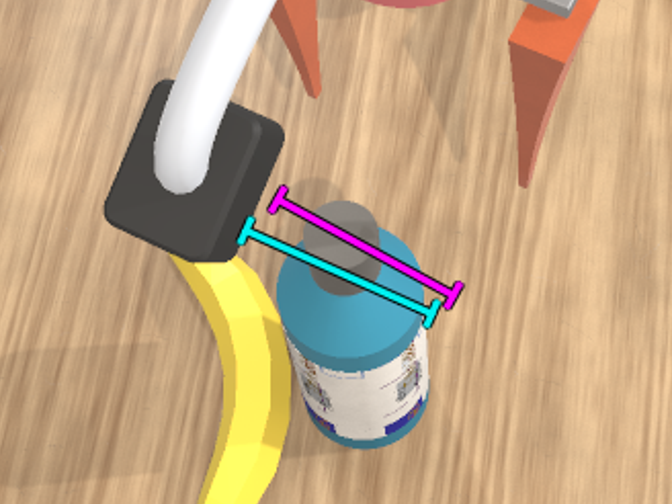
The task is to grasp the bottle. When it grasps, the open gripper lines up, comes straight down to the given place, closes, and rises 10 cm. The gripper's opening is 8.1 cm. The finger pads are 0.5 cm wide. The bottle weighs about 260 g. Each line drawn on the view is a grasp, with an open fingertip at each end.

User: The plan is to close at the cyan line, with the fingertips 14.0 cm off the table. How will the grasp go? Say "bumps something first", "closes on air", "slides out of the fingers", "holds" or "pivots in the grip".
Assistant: holds
